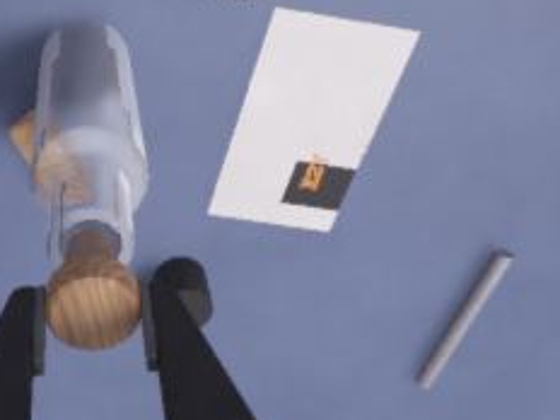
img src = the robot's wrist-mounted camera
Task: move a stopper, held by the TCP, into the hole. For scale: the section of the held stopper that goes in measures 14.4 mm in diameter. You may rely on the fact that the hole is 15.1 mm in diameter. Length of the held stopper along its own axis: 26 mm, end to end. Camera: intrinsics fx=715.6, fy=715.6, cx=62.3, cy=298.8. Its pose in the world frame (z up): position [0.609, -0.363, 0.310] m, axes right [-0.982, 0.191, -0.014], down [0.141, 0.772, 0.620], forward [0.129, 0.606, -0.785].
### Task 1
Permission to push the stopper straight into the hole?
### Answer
Yes. It's lined up and straight, so push it straight in.
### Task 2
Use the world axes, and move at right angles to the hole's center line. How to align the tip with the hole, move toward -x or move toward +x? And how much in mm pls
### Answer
0 mm
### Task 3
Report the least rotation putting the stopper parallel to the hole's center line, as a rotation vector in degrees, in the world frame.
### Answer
[0, 0, 0]
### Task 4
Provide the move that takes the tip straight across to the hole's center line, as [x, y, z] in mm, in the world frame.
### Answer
[0.0, 0.3, 0.0]
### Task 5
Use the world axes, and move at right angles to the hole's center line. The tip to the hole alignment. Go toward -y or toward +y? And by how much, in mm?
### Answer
0 mm
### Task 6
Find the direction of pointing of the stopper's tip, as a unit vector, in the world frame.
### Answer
[0.00, -0.01, -1.00]
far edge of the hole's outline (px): (91, 271)
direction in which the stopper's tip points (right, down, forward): [0.01, -0.63, 0.78]
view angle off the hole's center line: 34 degrees
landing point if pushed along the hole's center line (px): (90, 245)
